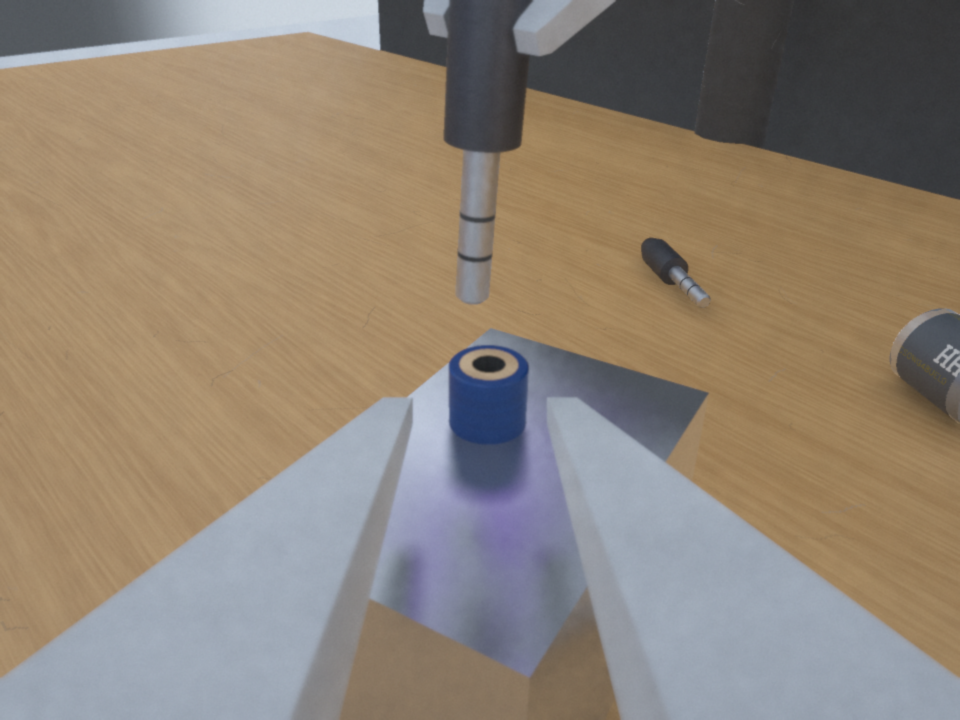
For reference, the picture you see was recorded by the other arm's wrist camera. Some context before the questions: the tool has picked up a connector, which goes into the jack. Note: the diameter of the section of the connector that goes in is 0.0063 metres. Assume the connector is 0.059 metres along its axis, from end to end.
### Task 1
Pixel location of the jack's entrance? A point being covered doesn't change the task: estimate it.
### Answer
(488, 364)
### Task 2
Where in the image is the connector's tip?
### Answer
(471, 299)
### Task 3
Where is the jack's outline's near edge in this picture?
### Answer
(488, 373)
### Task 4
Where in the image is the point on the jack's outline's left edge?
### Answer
(471, 363)
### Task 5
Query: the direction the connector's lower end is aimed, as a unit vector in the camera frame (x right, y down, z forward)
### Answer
[-0.06, 0.85, 0.52]
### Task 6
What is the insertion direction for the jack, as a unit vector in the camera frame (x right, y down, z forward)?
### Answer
[-0.01, 0.85, 0.52]
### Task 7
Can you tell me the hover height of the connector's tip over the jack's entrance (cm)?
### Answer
1.39
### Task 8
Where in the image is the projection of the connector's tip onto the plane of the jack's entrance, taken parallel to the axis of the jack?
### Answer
(471, 362)
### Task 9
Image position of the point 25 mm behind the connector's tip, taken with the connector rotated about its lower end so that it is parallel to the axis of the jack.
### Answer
(473, 169)
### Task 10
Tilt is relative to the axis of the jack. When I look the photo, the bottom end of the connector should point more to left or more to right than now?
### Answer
right
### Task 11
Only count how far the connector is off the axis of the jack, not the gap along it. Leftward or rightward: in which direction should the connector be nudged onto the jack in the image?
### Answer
Rightward
